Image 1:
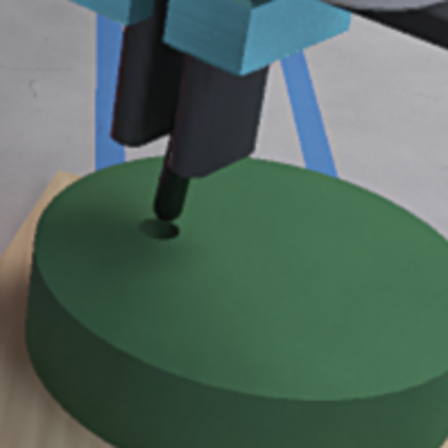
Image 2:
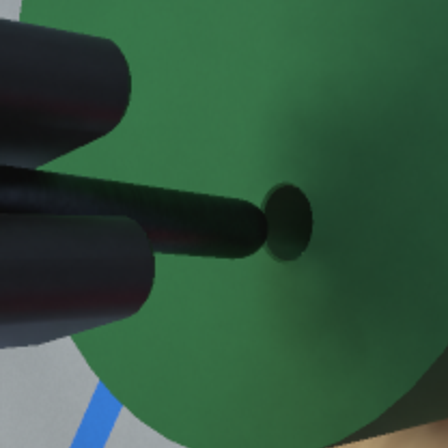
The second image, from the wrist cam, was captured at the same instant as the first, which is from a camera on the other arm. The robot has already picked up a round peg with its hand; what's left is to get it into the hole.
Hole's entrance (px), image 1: [159, 228]
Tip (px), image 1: [164, 218]
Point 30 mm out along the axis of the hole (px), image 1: [177, 110]
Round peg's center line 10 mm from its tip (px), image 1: [173, 182]
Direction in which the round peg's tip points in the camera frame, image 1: [-0.09, 0.84, 0.53]
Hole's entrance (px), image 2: [284, 222]
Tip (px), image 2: [261, 231]
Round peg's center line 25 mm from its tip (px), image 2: [16, 204]
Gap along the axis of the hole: 0.002 m
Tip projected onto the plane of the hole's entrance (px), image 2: [273, 231]
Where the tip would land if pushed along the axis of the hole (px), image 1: [164, 224]

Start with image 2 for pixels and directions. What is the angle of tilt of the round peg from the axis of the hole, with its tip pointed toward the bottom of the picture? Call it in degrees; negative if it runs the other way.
5

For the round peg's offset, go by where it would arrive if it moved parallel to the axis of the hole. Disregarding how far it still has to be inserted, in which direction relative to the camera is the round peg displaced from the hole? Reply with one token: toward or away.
away

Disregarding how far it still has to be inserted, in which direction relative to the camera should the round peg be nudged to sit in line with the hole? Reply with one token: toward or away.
toward

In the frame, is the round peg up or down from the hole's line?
It's down from the line in the frame.
